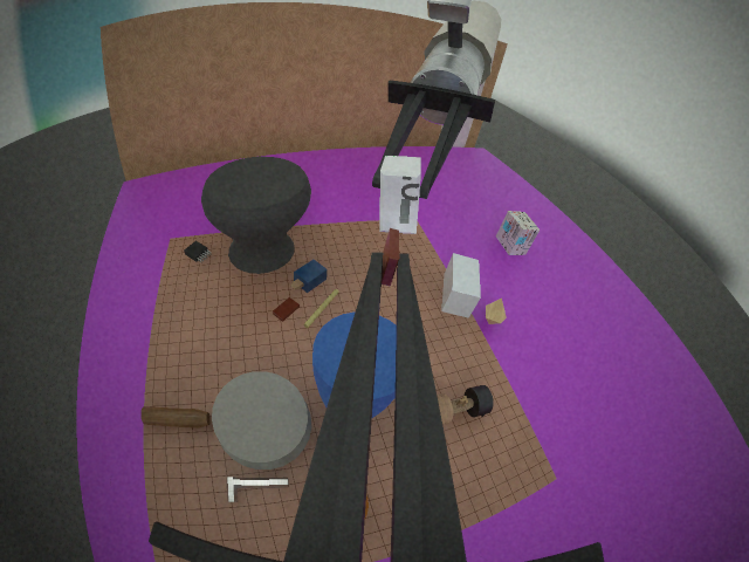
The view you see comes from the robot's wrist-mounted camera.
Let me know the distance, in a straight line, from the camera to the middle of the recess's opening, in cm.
18.6 cm

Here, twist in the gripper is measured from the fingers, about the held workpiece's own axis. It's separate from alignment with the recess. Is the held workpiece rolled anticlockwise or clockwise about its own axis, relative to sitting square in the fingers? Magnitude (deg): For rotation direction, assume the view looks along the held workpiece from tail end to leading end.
Clockwise, 12.4°

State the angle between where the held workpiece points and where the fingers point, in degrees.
0.0°

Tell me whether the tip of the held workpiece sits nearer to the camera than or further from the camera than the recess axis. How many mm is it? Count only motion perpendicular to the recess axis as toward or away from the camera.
Further, 3.2 mm

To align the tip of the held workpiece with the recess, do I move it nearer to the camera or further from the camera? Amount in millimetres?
Nearer, 3.2 mm

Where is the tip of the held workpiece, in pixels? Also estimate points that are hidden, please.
(390,241)

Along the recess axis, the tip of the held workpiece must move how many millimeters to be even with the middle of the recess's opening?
28.9 mm

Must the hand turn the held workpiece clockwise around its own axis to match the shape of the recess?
No

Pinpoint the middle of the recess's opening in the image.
(404,211)

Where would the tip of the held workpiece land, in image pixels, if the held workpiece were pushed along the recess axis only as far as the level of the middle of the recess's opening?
(394,215)

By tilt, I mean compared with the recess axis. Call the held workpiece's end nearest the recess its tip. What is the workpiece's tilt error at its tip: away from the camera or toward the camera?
The tip is off by 2.8° away from the camera.

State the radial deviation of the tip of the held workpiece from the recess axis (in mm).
6.4 mm
